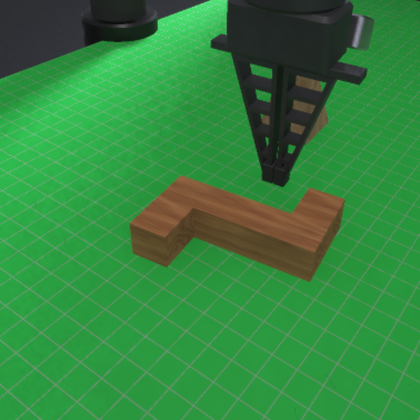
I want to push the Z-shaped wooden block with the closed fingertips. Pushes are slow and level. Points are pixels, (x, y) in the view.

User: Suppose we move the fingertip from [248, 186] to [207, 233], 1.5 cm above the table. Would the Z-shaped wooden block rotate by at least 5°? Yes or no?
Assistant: Yes
